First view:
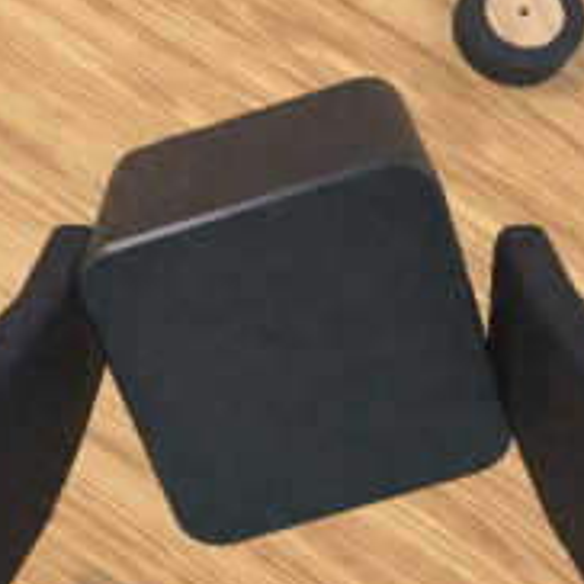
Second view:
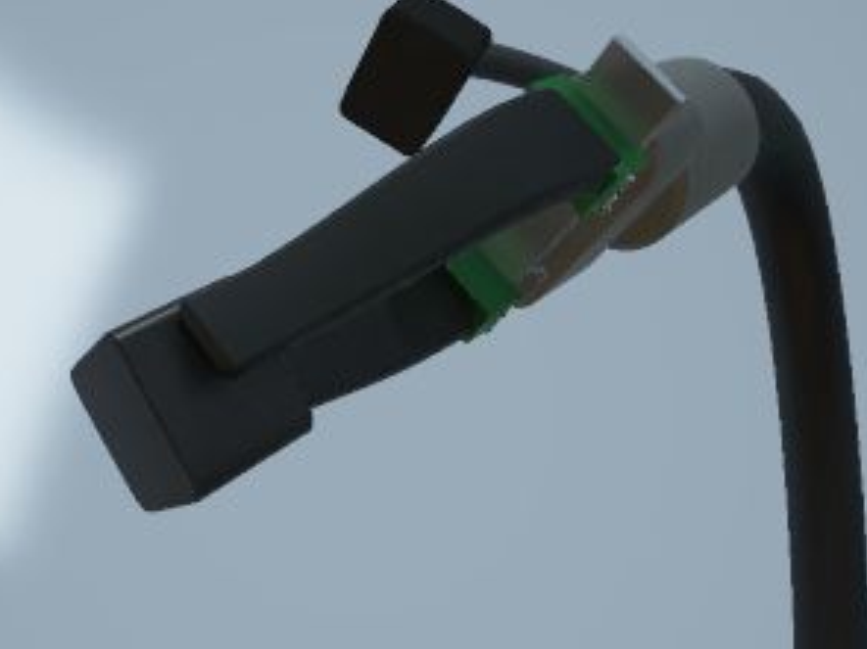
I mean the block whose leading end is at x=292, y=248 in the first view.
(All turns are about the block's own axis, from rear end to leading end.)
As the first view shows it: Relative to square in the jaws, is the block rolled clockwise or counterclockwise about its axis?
Counterclockwise
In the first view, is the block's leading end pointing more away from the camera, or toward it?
Away
